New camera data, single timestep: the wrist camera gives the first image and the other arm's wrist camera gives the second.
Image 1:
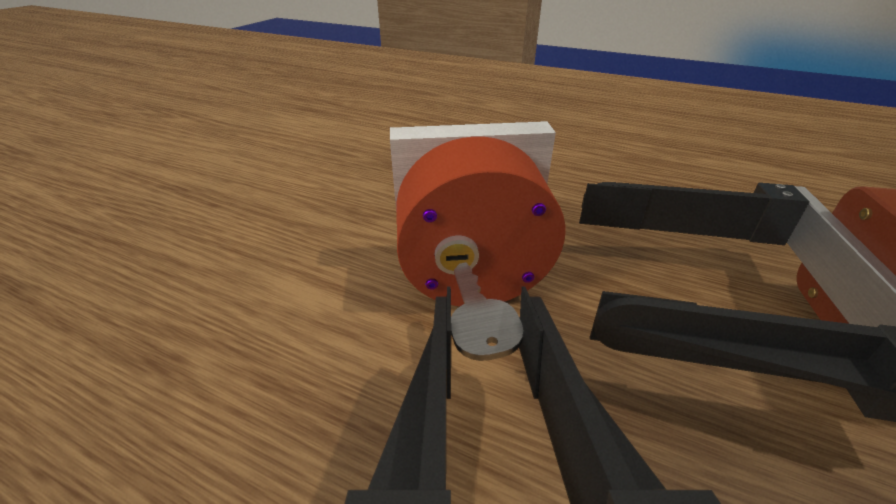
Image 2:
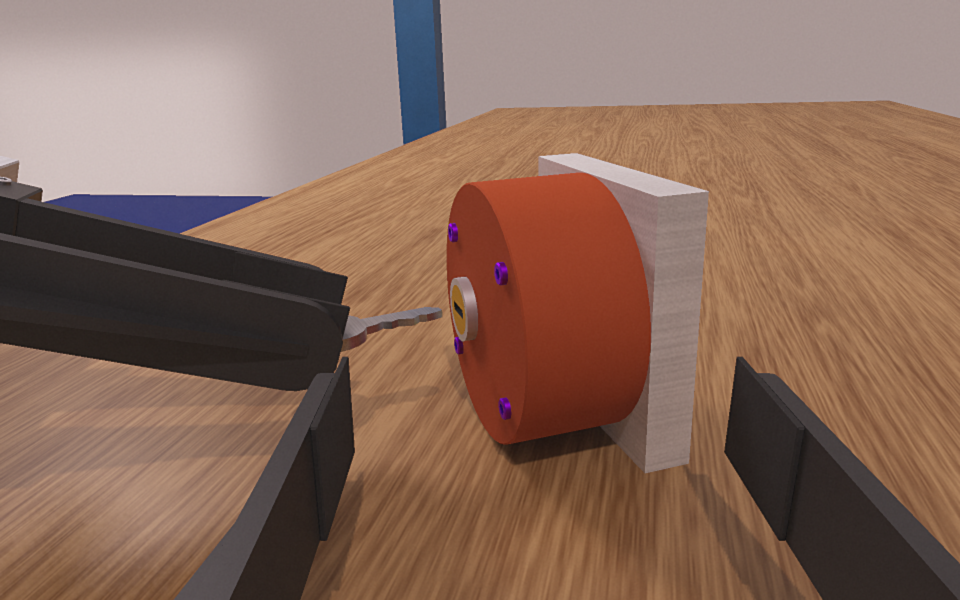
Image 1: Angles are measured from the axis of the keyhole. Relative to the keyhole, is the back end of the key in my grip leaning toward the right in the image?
Yes
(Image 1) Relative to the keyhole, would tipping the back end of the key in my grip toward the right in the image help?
No
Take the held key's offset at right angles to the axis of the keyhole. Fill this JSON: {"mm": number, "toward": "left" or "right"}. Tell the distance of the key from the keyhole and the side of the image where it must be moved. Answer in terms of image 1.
{"mm": 1.8, "toward": "left"}
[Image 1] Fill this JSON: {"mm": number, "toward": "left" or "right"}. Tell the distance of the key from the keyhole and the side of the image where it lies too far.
{"mm": 1.8, "toward": "right"}
